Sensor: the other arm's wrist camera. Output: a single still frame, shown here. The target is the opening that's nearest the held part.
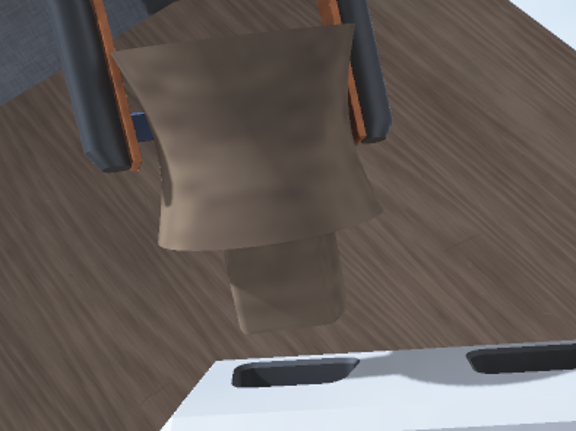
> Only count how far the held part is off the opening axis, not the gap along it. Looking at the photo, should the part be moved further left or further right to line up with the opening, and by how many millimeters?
Further left, 1 mm
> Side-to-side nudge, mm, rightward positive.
-1 mm
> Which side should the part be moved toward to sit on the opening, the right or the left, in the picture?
left
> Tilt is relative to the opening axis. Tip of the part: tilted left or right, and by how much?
Right by 3°
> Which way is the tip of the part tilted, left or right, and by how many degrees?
Right, 3 degrees
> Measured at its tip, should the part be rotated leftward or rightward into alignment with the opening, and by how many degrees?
Leftward, 3°
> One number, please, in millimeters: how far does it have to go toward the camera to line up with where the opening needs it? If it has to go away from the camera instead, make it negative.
-3 mm
